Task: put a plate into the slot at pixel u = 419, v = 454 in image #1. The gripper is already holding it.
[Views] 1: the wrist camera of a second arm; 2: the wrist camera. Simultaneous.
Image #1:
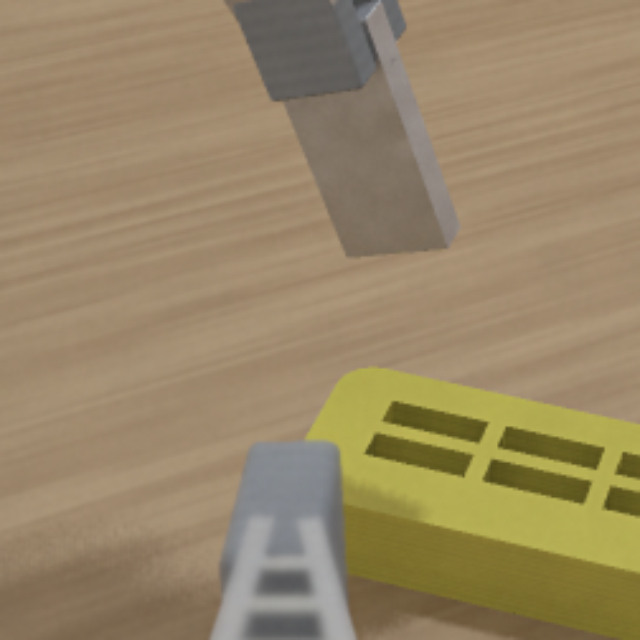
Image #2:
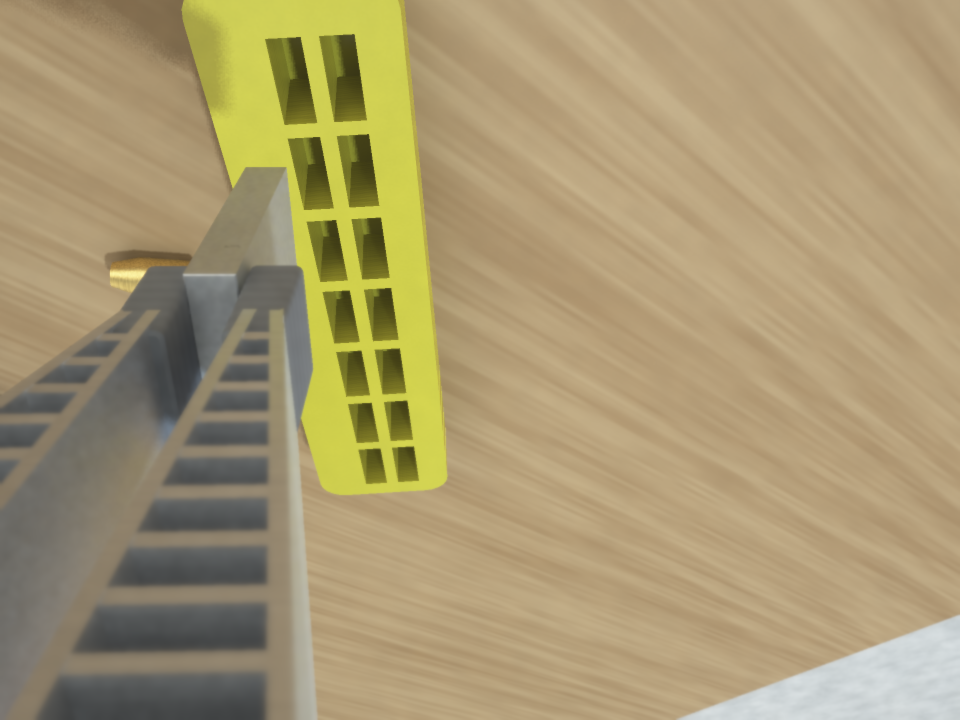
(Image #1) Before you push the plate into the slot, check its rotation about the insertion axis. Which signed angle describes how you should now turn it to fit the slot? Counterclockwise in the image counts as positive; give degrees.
+2°
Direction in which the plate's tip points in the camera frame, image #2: [-0.03, -0.51, 0.86]
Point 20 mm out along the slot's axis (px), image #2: [285, 142]
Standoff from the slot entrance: 4.81 cm
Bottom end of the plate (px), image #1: [403, 243]
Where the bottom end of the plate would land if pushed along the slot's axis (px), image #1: [401, 447]
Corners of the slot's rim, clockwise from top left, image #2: [264, 38], [300, 37], [317, 123], [284, 124]
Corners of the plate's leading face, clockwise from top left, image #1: [360, 238], [461, 228], [448, 249], [347, 259]
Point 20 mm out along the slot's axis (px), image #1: [420, 375]
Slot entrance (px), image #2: [292, 82]
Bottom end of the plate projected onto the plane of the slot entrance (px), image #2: [292, 65]

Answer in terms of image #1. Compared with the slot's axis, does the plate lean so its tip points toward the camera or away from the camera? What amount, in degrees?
5° toward

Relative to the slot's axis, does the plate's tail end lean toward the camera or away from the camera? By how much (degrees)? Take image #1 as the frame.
5° away

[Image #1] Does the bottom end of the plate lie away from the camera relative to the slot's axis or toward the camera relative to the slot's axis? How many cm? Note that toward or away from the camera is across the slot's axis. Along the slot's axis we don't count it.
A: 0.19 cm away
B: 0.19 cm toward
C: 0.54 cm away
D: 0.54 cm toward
A

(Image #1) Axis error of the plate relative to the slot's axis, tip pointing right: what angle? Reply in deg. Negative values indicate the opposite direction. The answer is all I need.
+20

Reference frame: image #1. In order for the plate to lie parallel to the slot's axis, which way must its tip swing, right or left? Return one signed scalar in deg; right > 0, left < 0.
-20
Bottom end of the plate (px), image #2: [272, 223]
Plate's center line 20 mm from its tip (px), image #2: [251, 272]

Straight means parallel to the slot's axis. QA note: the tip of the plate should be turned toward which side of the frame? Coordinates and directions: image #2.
Left

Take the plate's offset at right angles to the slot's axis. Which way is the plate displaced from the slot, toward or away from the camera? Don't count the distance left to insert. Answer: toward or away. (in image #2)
toward

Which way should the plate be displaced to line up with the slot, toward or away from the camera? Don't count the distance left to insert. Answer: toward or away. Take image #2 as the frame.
away
